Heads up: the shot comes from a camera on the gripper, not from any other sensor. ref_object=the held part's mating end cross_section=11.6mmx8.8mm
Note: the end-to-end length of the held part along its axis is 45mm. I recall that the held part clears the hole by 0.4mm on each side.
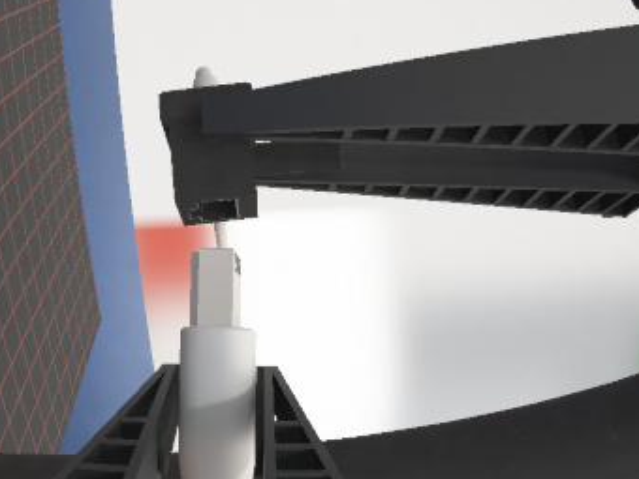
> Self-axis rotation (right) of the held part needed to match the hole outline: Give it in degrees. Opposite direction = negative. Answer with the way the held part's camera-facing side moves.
+6

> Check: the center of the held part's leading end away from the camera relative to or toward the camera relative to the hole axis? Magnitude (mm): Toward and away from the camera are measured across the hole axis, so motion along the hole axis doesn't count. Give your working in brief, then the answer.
Tip at (221,253), hole at (218,210)
Gap along the axis ≈ 9.5 mm
Pushed straight in, it lands at (216,208)
Its miss has a component of 2.5 px toward the camera
Scale that way ≈ 1.51 px/mm
Offset = 2.5 / 1.51 = 1.7 mm
=> toward, 1.7 mm

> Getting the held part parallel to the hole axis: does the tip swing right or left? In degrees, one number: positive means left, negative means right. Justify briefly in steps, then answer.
Tip at (221,253)
30 mm back along its center line: (218,406)
If it were straight, that would be at (238,405)
The difference has a component of 20.3 px left
At about 5.25 px/mm, that's 20.3 / 5.25 = 3.9 mm
Its back end leans asin(3.9 / 30) = 7° that way, so its tip points right
=> +7
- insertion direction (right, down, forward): [-0.12, -0.95, 0.30]
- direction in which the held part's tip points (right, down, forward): [0.01, -0.97, 0.25]
